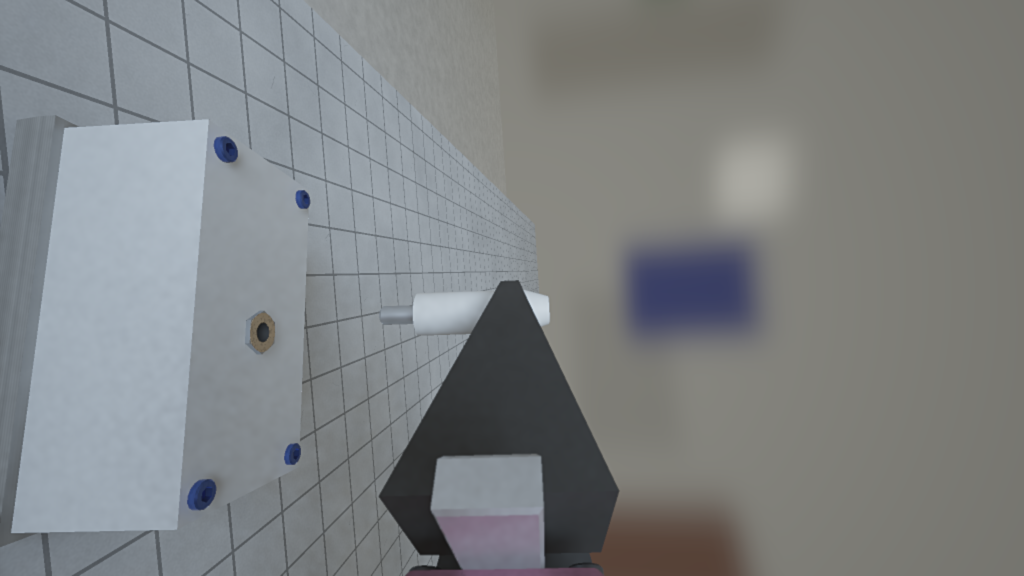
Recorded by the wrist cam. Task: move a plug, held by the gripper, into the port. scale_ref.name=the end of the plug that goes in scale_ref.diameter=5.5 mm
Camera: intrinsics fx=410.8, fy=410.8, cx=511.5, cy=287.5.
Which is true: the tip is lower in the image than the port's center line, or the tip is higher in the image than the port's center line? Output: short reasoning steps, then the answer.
Tip at (381, 315), port at (263, 332)
Gap along the axis ≈ 35.5 mm
Pushed straight in, it lands at (263, 320)
Its miss has a component of 11.9 px up in the image
Scale that way ≈ 3.4 px/mm
Offset = 11.9 / 3.4 = 3.5 mm
Answer: Higher
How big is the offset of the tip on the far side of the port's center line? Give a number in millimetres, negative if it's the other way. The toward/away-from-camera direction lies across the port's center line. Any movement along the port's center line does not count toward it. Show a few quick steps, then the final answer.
Tip at (381, 315), port at (263, 332)
Gap along the axis ≈ 35.5 mm
Pushed straight in, it lands at (263, 320)
Its miss has a component of 0.0 px away from the camera
Scale that way ≈ 2.19 px/mm
Offset = 0.0 / 2.19 = 0.0 mm
Answer: 0.0
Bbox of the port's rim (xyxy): [256, 322, 269, 342]
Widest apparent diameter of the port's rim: 20 px
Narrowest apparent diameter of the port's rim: 13 px
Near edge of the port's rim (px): (256, 332)
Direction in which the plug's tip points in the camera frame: [-1.00, 0.03, 0.03]
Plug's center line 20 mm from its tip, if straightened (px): (449, 312)
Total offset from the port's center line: 3.5 mm
